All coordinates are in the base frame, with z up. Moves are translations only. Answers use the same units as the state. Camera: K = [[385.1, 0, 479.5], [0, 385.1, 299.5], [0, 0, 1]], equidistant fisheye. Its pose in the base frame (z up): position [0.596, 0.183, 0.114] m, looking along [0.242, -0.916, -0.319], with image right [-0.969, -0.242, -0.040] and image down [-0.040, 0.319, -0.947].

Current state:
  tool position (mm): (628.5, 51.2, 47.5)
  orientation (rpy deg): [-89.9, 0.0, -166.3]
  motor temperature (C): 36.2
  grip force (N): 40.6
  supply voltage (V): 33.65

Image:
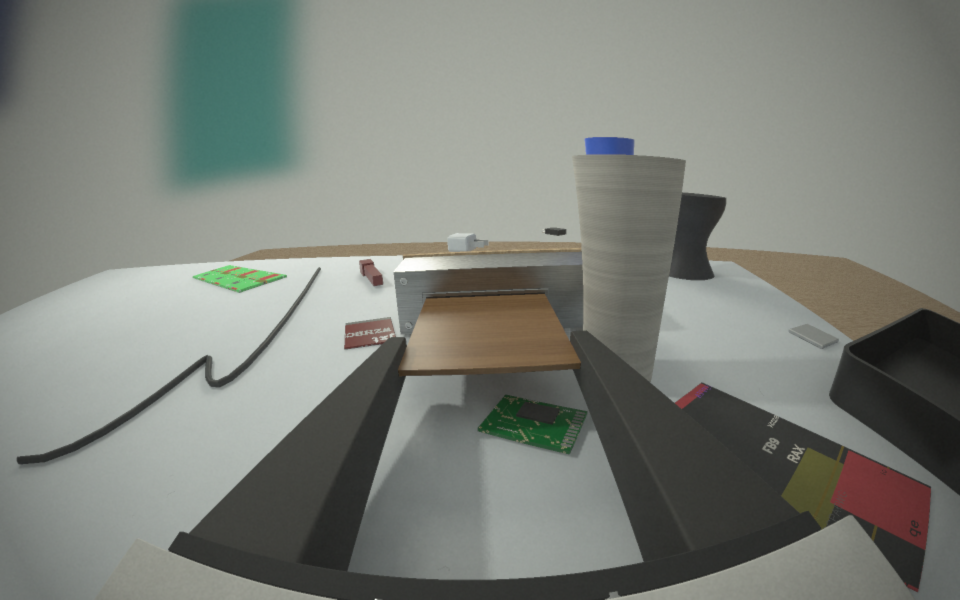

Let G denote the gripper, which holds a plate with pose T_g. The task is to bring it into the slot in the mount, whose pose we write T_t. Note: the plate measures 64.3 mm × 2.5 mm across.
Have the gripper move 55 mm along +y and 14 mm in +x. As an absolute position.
(642.5, 106.2, 47.5)
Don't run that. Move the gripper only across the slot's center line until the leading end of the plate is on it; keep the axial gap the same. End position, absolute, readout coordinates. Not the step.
(628.5, 51.2, 47.4)
